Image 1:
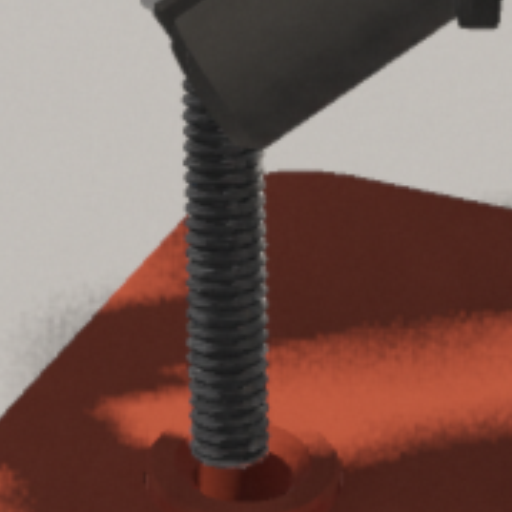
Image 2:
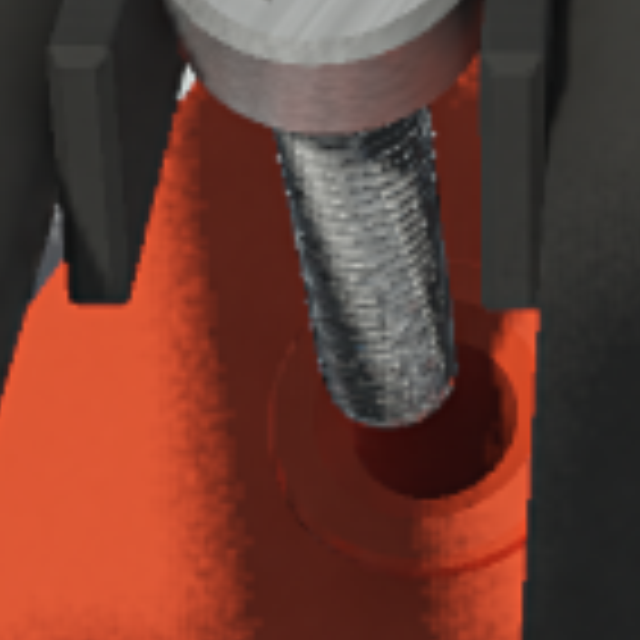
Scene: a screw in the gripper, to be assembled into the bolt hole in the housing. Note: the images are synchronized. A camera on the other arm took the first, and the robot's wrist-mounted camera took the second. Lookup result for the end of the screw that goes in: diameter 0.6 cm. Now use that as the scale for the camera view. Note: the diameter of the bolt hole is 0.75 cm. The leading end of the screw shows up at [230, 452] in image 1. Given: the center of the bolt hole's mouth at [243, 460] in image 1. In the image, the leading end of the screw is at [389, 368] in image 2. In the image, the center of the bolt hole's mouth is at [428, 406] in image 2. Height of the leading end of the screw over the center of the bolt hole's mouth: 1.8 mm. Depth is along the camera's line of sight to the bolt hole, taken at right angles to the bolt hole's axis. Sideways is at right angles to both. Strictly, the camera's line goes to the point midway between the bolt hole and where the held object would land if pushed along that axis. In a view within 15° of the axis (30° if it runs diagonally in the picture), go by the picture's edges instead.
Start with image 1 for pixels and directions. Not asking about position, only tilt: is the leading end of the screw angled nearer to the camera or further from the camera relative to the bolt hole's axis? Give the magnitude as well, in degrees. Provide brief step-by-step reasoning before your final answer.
Leading end at [230, 452]
20 mm back along its center line: [224, 197]
If it were straight, that would be at [230, 213]
The difference has a component of 19.0 px further from the camera
At about 6.83 px/mm, that's 19.0 / 6.83 = 2.8 mm
Its back end leans asin(2.8 / 20) = 8° that way, so its leading end points nearer to the camera
So: nearer, 8°

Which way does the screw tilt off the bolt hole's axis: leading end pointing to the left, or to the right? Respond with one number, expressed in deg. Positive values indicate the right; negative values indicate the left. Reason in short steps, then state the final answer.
Leading end at [230, 452]
20 mm back along its center line: [224, 197]
If it were straight, that would be at [230, 213]
The difference has a component of 5.9 px to the left
At about 13.97 px/mm, that's 5.9 / 13.97 = 0.4 mm
Its back end leans asin(0.4 / 20) = 1° that way, so its leading end points to the right
So: +1

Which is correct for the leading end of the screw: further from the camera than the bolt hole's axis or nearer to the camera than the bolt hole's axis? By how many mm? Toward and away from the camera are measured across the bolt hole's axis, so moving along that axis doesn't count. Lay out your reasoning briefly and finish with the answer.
Image 1: leading end at [230, 452], bolt hole at [243, 460]
Image 2: leading end at [389, 368], bolt hole at [428, 406]
Let g be the gap along the axis, d the offset away from image 1's camera, and s the offset to the right in image 1
s ≈ -1.0 mm
In image 1 it looks 0.5 mm out along the axis: 0.82 g + 0.58 d = 0.5
In image 2 it looks 2.3 mm out along the axis: 0.41 g - 0.53 d - 0.74 s = 2.3
Solving: g = 1.7 mm, d = -1.6 mm
So: nearer, 1.6 mm
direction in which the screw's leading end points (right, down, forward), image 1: [0.03, 0.98, 0.21]
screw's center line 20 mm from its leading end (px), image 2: [359, 171]
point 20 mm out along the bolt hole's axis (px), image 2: [331, 218]
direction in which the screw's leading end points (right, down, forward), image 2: [-0.02, 0.46, 0.89]
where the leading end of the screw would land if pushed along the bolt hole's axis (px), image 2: [397, 383]
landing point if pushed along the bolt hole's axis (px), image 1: [230, 472]

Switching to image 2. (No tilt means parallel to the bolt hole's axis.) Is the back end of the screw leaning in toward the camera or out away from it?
toward

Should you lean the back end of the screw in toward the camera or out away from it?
away

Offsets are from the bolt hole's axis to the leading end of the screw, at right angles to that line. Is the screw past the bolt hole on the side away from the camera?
Yes

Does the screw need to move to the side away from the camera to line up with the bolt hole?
No
